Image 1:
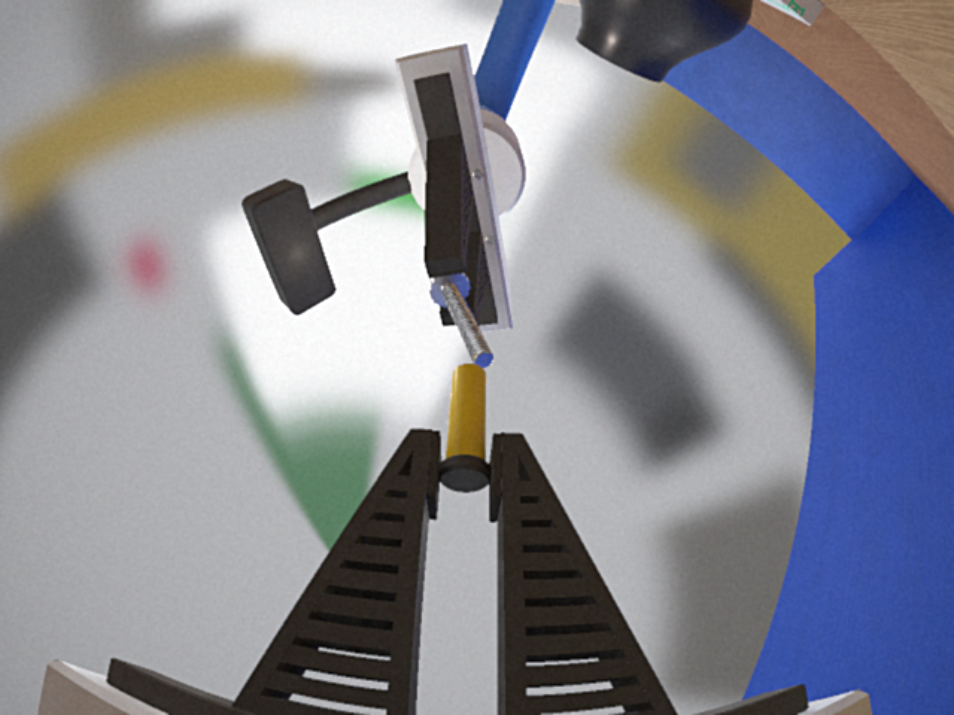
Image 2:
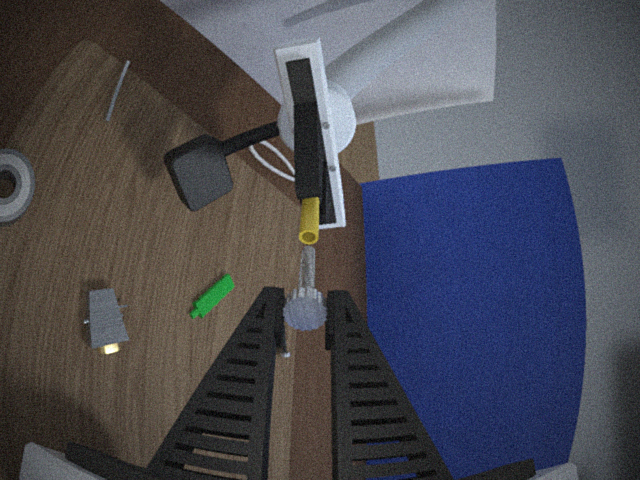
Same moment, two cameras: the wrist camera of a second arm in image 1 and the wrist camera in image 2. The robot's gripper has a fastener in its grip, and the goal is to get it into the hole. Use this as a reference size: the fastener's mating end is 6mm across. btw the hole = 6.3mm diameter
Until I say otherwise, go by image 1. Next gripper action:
Swing the fastener's tail end 18° right and 3° to the near side, pivoting on its tip. Shift the fastener 4 mm left and 1 mm to the far side. Then slide it straight in.
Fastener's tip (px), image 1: x=484, y=360
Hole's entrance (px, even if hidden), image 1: x=469, y=375
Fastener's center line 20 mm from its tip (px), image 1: x=464, y=319
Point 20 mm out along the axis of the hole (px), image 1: x=471, y=327
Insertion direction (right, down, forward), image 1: [-0.01, 0.70, -0.72]
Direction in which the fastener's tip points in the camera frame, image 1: [0.30, 0.63, -0.71]
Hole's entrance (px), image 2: x=308, y=237
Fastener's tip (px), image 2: x=308, y=251
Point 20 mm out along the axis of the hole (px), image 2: x=306, y=271
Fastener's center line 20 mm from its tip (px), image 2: x=307, y=275
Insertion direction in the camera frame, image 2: [-0.01, -0.70, 0.72]
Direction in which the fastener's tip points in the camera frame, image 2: [-0.03, -0.44, 0.90]
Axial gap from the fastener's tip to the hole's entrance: 5 mm
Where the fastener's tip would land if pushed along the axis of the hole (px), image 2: x=308, y=243
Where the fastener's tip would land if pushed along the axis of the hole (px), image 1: x=483, y=374

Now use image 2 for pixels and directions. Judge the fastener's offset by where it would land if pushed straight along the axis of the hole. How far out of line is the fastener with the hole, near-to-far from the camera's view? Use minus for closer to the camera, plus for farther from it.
+4 mm

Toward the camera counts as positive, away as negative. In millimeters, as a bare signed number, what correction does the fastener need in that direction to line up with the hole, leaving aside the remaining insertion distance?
4
